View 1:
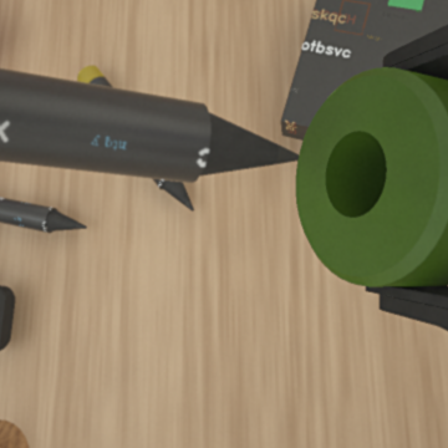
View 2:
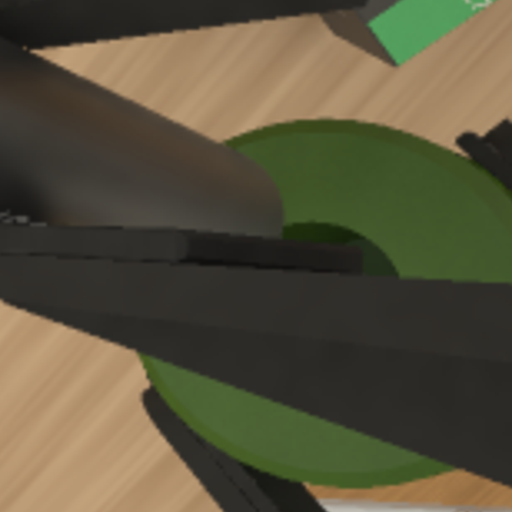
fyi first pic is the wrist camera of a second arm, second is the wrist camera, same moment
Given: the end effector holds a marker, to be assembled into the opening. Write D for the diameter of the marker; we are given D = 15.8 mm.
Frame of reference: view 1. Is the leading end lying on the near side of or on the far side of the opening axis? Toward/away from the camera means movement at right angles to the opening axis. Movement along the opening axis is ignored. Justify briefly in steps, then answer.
View 1: leading end at (296, 157), opening at (353, 174)
View 2: leading end at (275, 244), opening at (314, 295)
Let g be the gap along the axis, d the offset away from view 1's camera, and s the offset downward in view 1
s ≈ -2.1 mm
In view 1 it looks 11.8 mm out along the axis: 0.75 g + 0.66 d + 0.01 s = 11.8
In view 2 it looks -5.6 mm across the axis (down is positive): -0.81 d + 0.59 s = -5.6
Solving: g = 11.0 mm, d = 5.4 mm
Final answer: Far side
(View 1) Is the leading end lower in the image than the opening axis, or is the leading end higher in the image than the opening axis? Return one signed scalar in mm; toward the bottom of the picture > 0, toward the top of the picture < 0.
-2.1
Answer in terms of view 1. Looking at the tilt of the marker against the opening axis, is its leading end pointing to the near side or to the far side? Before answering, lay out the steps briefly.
If it were straight, the marker would be seen about 55° from end-on
It's seen about 60° from end-on
Its tail end leans 60 - 55 = 5° to the far side, so its leading end points to the near side
Final answer: Near side
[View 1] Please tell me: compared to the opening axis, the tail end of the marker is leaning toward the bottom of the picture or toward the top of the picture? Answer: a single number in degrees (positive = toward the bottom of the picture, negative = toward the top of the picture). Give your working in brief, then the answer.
Leading end at (296, 157)
50 mm back along its center line: (53, 122)
If it were straight, that would be at (54, 128)
The difference has a component of 5.4 px toward the top of the picture
At about 5.77 px/mm, that's 5.4 / 5.77 = 0.9 mm
Its tail end leans asin(0.9 / 50) = 1° that way, so its leading end points toward the bottom of the picture
Final answer: -1
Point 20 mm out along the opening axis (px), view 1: (273, 165)
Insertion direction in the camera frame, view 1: [0.91, 0.08, 0.42]
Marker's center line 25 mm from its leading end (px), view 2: (194, 213)
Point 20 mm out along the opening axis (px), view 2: (261, 290)
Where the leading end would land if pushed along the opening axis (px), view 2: (303, 249)
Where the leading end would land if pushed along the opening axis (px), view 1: (338, 162)
